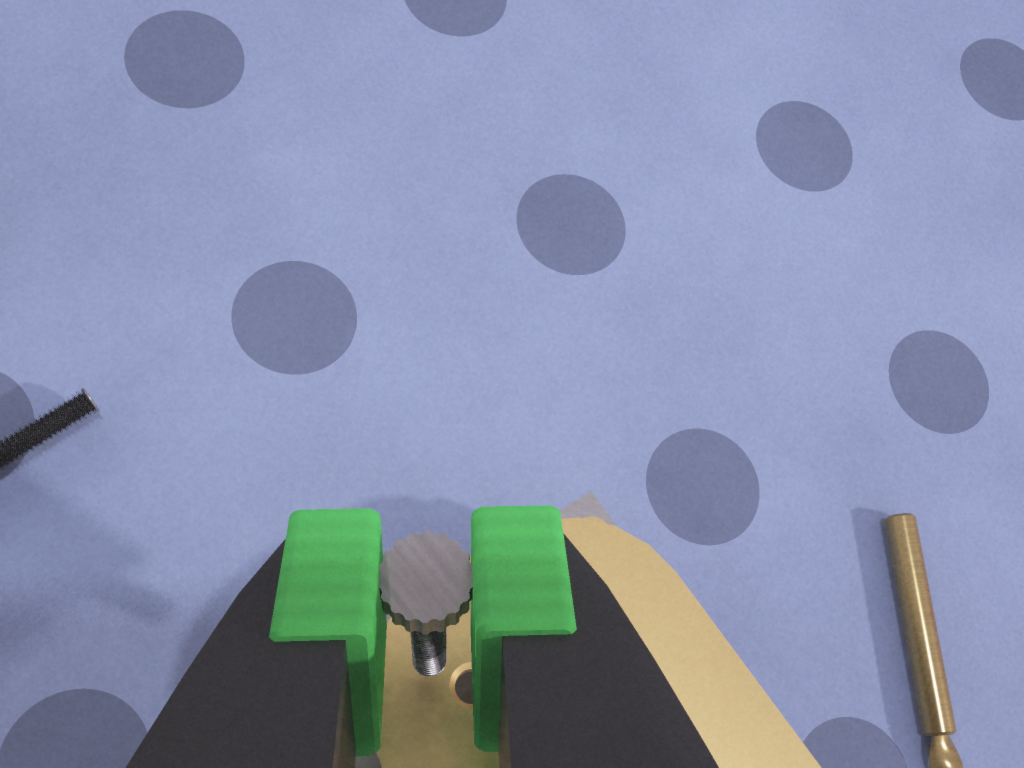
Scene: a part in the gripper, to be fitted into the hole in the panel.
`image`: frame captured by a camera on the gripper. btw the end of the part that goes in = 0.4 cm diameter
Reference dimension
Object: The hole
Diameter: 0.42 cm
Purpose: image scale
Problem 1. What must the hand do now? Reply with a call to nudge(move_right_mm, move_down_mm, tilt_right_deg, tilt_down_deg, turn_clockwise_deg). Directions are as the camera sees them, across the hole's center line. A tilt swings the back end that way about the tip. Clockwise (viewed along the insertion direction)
nudge(5.4, 1.2, 2, 6, 0)
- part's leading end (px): (429, 661)
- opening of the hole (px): (472, 685)
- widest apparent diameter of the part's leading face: 34 px
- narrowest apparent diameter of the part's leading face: 32 px
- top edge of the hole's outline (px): (473, 667)
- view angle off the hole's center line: 12.9 degrees
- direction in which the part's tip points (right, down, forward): [-0.06, 0.56, 0.83]
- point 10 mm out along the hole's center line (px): (478, 665)

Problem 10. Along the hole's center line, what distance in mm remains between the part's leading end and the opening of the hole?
Unclear when looking along the axis: roughly 0 to 11 mm. A look from the side would help.
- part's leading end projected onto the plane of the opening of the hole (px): (428, 673)
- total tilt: 6.5 degrees
